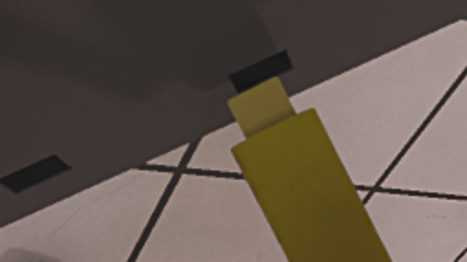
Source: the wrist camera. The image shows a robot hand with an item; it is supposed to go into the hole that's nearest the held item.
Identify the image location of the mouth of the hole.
(261, 72)

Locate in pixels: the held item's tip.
(253, 92)

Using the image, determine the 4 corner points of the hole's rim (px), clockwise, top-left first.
(228, 76), (285, 50), (293, 68), (238, 93)

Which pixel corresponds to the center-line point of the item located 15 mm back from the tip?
(304, 191)

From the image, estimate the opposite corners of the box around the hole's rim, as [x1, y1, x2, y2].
[228, 50, 293, 93]

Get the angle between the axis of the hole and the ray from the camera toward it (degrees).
59.5

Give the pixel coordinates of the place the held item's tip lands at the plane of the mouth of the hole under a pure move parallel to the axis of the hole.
(240, 62)

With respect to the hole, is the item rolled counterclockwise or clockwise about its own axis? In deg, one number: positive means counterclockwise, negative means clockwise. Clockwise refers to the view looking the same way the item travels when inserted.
-1.1

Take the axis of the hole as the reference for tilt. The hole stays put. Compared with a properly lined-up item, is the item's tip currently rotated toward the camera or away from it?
The tip is rotated 12.7° toward the camera.

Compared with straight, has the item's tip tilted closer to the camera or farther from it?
Closer to the camera.

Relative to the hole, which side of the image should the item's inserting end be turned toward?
Right

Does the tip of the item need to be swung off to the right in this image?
Yes.

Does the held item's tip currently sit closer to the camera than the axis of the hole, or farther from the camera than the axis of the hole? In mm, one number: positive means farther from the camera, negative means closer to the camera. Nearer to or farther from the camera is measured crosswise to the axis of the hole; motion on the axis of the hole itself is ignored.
-4

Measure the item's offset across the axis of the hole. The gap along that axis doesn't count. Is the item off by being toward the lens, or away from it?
Toward the lens, 4 mm.
